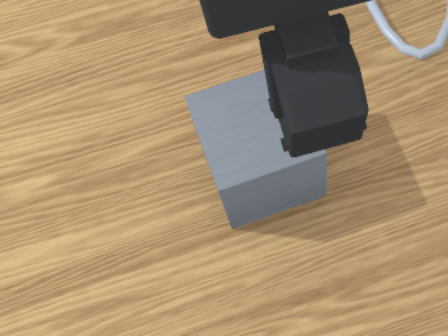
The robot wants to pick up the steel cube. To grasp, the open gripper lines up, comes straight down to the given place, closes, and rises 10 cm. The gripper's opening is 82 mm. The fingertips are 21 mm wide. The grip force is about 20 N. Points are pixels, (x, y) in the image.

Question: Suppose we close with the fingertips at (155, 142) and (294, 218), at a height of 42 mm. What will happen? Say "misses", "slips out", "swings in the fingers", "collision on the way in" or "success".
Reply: slips out
